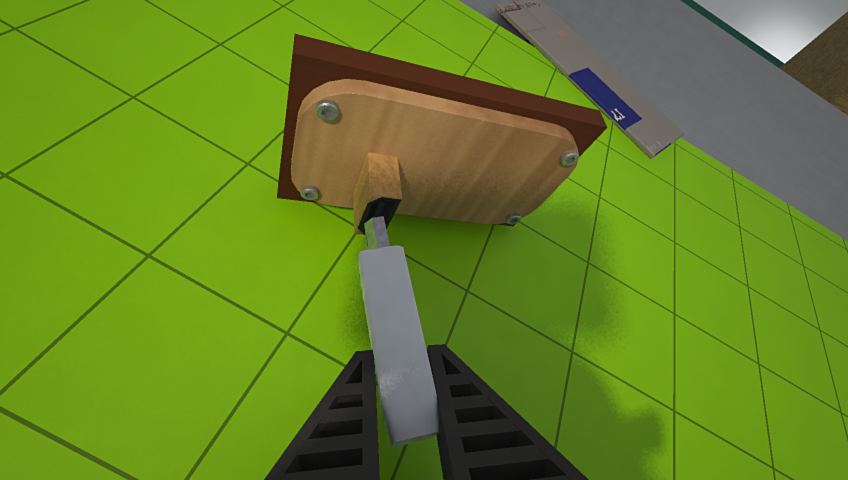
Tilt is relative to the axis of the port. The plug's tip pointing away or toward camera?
toward
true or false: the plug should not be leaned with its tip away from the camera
false
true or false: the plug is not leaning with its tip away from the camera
true
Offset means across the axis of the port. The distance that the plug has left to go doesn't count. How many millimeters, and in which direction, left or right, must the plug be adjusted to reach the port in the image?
0.9 mm, right
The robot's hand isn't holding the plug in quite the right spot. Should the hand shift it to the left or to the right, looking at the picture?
It should shift it to the right.
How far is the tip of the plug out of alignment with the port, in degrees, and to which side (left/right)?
7 degrees, left
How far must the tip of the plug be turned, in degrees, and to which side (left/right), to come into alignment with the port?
7 degrees, right
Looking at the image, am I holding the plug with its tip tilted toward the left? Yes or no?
Yes
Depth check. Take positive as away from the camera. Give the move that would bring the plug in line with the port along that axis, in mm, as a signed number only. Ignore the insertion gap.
-1.3
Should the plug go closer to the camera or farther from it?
Closer
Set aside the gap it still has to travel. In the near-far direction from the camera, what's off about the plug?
It's too far from the camera.
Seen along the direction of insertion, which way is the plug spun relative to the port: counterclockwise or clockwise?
It's spun counterclockwise.
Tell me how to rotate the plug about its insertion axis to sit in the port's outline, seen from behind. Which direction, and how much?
Clockwise, 15 degrees
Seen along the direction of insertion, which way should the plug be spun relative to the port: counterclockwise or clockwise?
It should be spun clockwise.
